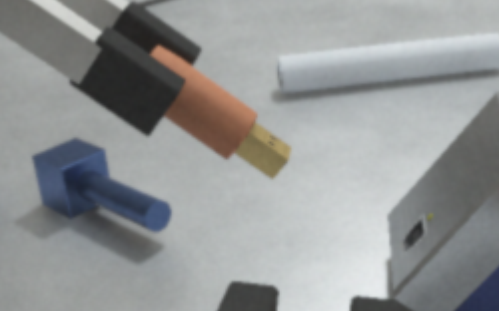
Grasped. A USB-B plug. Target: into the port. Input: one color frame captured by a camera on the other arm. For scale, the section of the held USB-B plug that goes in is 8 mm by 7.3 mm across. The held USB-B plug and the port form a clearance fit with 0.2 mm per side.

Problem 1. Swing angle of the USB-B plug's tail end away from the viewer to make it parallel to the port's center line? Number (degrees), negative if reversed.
-2
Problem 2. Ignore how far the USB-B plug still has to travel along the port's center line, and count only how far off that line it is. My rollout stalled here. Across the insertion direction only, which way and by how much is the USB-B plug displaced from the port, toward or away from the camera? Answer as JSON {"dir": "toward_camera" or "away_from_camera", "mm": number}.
{"dir": "away_from_camera", "mm": 8.4}
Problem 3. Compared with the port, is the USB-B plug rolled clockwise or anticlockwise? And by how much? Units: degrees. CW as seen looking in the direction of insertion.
Unclear from this view: somewhere between 22° clockwise and 7° anticlockwise. I'd look again from closer, or from another side.
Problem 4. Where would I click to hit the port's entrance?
[413, 236]
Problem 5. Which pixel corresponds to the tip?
[282, 164]
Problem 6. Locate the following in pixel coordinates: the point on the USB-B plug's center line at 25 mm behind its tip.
[199, 106]
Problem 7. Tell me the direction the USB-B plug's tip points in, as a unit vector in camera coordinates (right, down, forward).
[0.79, 0.56, 0.23]
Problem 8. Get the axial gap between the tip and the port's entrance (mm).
35.9 mm
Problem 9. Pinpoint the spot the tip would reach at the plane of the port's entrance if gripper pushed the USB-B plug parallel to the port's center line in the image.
[395, 241]
